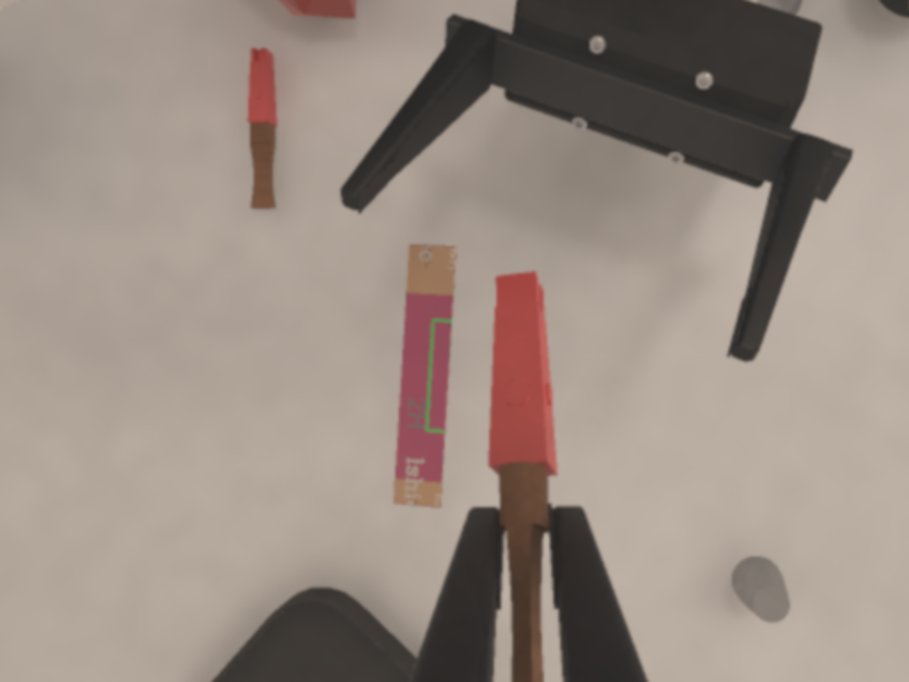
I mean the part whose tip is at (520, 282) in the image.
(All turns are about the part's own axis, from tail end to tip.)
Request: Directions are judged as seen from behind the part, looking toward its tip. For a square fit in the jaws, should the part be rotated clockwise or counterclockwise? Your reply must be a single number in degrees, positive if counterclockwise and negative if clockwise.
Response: -11.7
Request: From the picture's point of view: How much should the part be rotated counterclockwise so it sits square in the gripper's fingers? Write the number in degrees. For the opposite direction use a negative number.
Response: -11.7
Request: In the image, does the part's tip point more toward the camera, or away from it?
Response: Away
